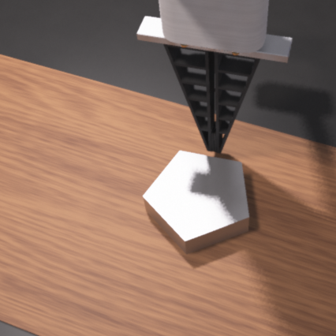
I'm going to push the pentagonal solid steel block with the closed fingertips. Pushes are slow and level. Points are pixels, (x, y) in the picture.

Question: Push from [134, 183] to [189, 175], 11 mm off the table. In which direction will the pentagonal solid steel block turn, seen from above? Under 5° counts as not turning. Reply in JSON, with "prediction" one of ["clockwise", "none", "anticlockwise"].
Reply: {"prediction": "clockwise"}
